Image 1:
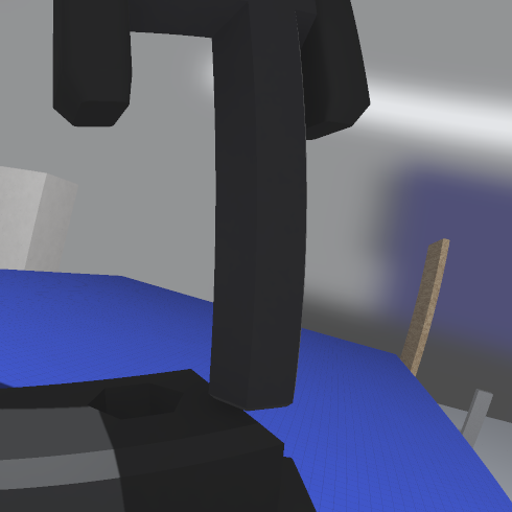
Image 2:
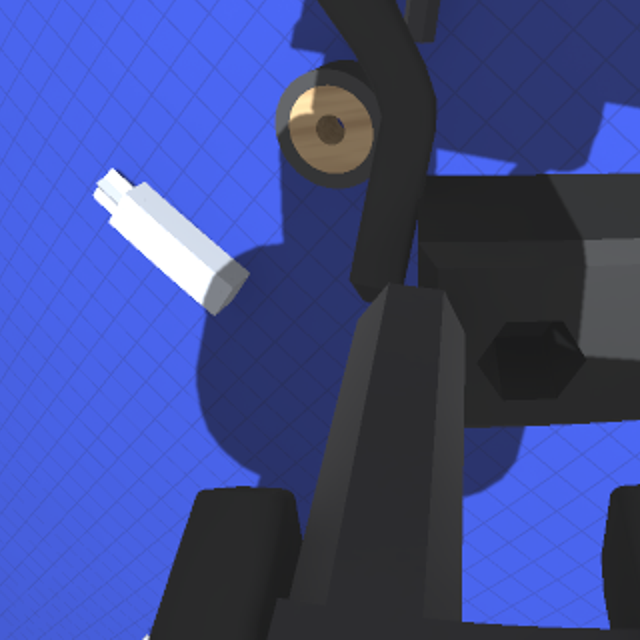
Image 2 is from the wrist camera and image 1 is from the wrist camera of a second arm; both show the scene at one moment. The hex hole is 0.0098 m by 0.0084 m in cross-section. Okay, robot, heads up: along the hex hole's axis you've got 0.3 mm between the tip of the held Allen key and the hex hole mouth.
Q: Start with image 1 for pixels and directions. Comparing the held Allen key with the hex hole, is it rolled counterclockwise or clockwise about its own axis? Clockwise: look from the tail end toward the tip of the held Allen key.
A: clockwise
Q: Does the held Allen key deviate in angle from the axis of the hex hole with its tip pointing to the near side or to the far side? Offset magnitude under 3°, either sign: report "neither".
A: neither
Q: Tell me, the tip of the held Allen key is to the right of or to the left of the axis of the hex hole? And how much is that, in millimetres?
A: right, 11 mm
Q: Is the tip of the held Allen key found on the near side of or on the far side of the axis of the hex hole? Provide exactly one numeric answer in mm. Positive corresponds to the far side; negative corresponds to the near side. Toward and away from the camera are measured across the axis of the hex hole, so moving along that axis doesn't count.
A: 0
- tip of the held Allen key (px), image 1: [253, 395]
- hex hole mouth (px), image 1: [136, 399]
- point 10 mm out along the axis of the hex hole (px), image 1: [132, 299]
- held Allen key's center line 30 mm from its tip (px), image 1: [259, 74]
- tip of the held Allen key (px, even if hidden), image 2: [411, 324]
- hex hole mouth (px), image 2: [532, 361]
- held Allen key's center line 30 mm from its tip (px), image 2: [378, 585]
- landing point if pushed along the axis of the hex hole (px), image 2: [411, 322]
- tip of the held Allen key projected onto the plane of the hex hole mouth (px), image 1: [253, 398]
